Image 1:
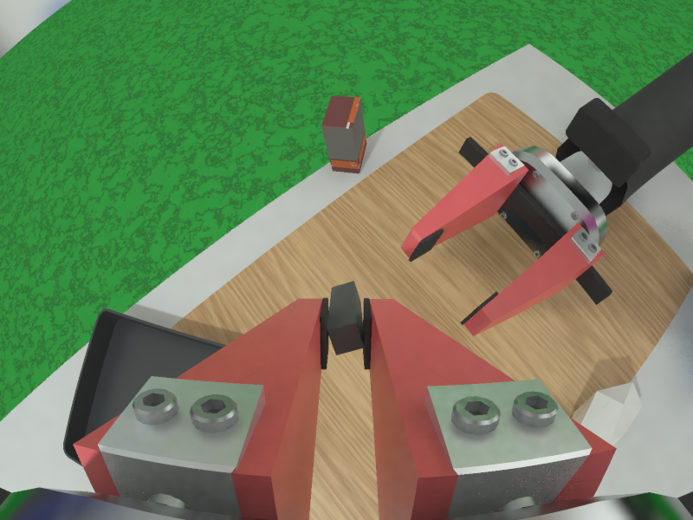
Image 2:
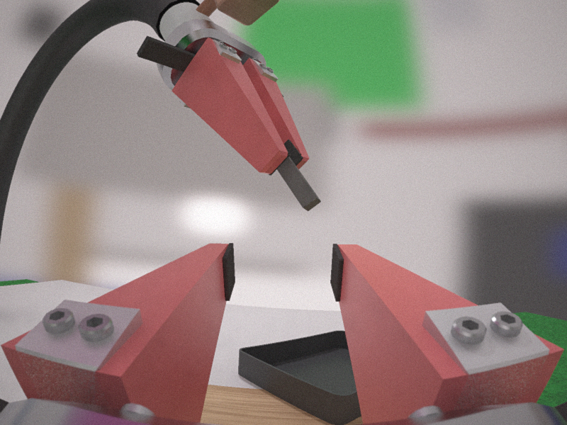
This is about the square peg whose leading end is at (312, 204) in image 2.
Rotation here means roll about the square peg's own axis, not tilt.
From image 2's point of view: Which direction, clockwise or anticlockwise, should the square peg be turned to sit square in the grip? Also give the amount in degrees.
18 degrees anticlockwise
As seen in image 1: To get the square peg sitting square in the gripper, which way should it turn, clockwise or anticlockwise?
Clockwise
